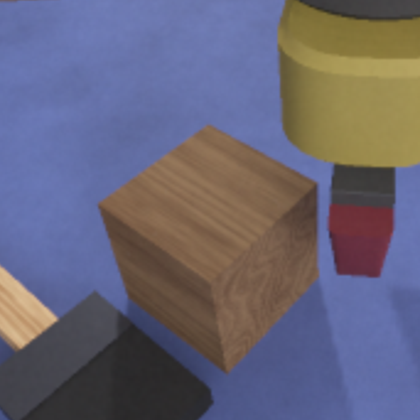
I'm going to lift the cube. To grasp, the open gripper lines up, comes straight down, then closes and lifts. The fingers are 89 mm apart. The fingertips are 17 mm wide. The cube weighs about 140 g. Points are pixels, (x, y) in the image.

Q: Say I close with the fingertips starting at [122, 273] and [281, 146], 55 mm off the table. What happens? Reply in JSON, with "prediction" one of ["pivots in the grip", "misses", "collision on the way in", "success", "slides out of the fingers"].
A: {"prediction": "success"}
